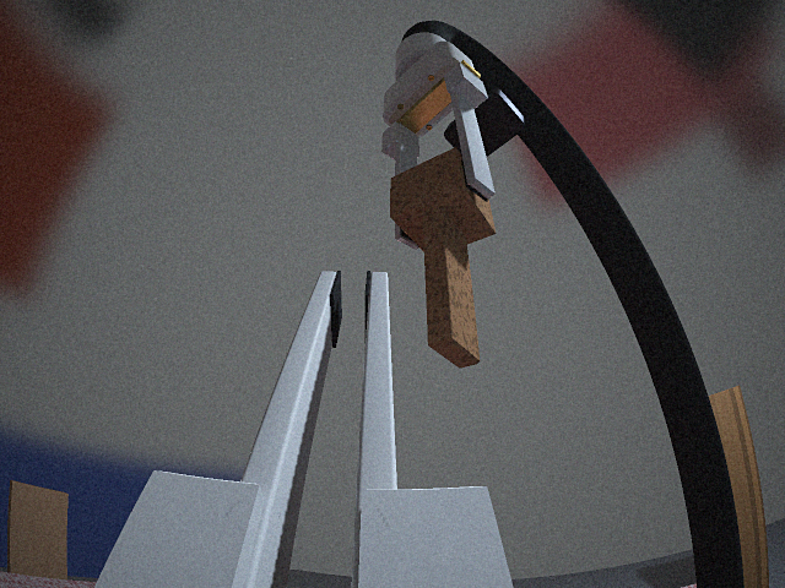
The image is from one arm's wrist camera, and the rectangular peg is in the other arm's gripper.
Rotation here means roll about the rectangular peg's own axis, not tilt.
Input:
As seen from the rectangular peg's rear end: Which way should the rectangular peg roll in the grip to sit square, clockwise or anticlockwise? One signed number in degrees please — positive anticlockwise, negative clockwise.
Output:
-16
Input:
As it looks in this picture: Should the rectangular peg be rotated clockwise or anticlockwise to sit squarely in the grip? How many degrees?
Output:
anticlockwise, 16 deg
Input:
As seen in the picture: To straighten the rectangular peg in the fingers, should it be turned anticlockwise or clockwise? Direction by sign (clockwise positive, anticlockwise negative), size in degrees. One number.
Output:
-16
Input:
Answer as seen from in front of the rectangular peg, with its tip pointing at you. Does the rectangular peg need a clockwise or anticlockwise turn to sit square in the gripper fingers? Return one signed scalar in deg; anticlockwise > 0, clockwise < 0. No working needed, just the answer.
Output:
+16
